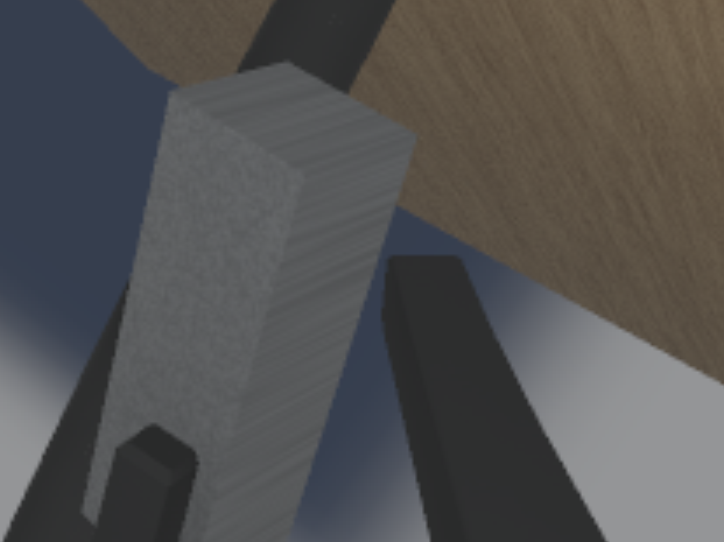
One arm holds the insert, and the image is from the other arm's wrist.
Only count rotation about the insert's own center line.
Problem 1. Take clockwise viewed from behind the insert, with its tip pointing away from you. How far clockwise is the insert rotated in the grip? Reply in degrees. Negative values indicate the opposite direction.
-8.0
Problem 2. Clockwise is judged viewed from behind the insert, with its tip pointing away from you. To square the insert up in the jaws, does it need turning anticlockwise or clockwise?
Clockwise
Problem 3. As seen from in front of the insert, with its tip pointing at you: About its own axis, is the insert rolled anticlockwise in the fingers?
No
